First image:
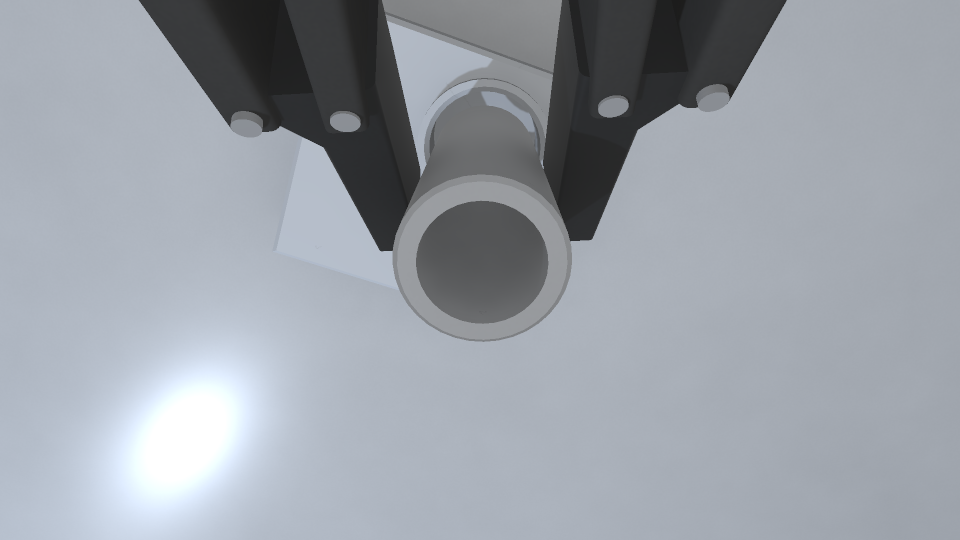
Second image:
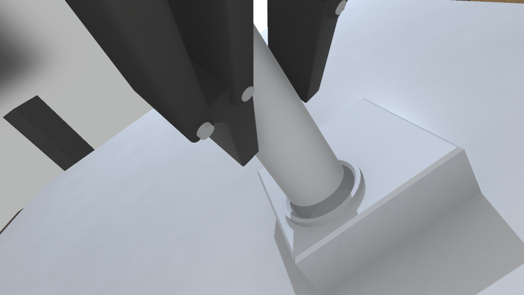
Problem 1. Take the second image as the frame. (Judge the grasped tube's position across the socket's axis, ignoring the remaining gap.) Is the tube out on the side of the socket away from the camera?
Yes
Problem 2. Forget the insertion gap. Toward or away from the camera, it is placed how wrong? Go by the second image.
Too far away from the camera
